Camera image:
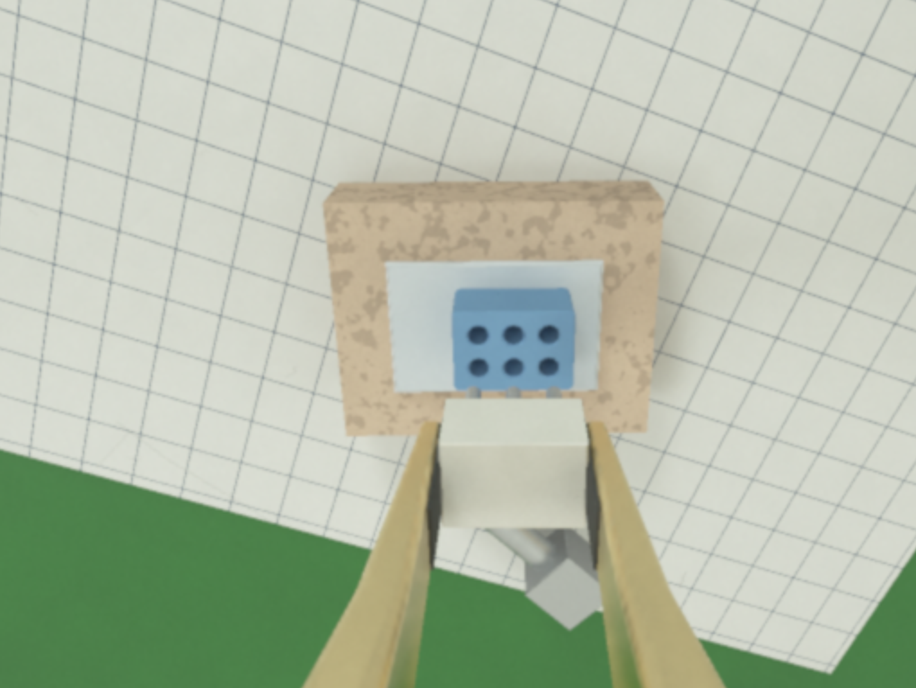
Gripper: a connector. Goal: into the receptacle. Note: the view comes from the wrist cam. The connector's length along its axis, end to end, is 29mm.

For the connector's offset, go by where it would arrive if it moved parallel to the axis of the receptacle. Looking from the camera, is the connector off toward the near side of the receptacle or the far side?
Far side
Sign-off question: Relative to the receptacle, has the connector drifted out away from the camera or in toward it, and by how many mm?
Out away from the camera, 2.8 mm
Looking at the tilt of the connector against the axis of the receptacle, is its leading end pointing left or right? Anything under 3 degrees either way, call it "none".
none
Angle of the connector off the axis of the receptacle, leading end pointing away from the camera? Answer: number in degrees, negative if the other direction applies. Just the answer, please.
1
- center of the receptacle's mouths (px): (513, 352)
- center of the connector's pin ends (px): (513, 411)
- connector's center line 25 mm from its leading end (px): (513, 476)
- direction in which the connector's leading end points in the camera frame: [0.00, -0.41, 0.91]
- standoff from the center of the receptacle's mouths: 2.32 cm
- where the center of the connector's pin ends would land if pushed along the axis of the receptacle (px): (511, 363)
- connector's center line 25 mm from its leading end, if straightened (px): (516, 477)
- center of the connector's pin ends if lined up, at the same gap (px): (516, 398)
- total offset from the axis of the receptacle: 0.29 cm
